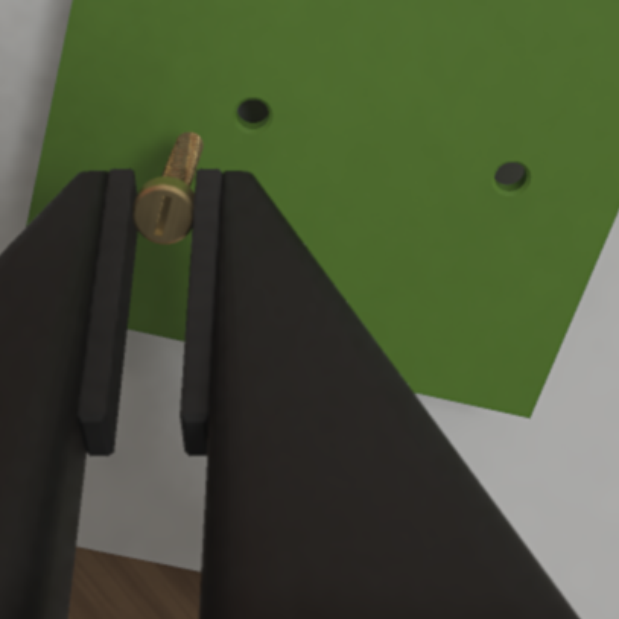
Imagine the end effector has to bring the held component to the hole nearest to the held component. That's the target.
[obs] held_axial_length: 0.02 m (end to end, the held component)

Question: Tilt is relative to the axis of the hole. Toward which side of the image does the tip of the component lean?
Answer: Right
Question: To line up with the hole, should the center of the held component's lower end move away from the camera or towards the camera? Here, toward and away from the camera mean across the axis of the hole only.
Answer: towards
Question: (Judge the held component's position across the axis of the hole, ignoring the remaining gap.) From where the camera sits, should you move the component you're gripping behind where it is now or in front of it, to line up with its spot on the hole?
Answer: In front
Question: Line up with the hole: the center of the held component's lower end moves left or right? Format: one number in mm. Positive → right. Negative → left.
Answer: 6.4
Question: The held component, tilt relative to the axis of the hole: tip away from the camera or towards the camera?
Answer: away
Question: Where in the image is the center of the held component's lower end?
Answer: (189, 144)
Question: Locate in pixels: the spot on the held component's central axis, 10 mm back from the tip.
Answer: (177, 177)
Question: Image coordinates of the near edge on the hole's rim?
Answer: (254, 100)
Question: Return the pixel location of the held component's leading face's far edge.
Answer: (188, 157)
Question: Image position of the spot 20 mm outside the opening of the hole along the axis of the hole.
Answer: (247, 200)
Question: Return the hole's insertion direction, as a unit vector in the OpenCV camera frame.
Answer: [0.00, -0.40, 0.92]
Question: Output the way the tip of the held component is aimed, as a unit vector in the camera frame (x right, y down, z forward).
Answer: [0.04, -0.29, 0.96]
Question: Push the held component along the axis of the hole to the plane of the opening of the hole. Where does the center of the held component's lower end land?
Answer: (194, 118)
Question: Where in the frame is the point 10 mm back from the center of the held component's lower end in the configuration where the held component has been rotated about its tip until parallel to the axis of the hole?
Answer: (182, 188)
